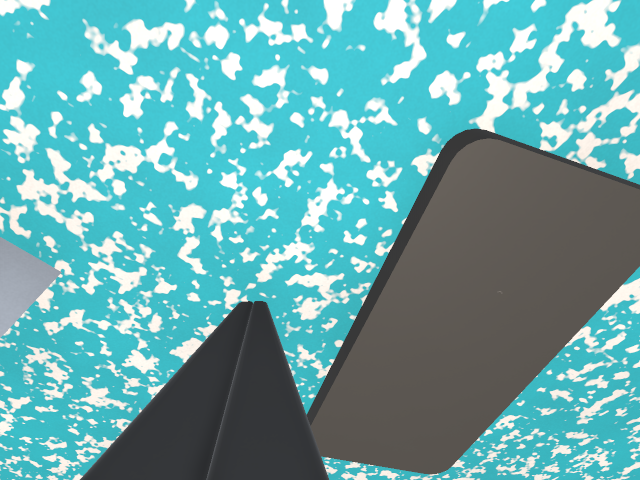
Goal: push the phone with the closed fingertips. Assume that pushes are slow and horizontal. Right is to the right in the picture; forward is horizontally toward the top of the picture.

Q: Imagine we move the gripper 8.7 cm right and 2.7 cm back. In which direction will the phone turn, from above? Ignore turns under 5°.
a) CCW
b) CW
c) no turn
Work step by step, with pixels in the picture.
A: The push goes from (253, 306) to (490, 358).
In the picture, it goes mostly right.
The center of mass is at (447, 348).
The push's line passes through the center of mass.
Pushing right, through the center of mass, slides it with almost no turn.
Answer: c

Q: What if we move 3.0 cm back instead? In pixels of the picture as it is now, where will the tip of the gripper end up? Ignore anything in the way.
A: (260, 366)
